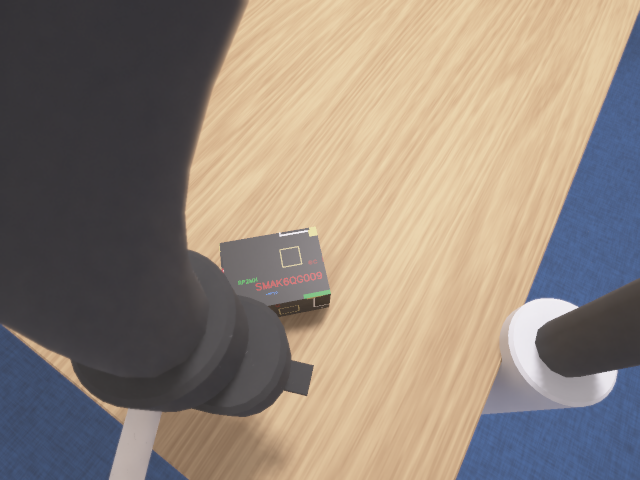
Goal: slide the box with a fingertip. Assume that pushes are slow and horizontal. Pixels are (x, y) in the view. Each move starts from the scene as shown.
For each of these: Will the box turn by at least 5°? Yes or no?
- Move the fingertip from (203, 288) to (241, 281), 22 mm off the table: No
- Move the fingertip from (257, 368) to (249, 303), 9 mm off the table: Yes
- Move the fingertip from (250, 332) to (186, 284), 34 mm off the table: Yes
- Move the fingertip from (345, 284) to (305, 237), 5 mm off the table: Yes
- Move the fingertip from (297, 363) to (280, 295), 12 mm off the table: No
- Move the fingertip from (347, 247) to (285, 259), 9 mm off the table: Yes
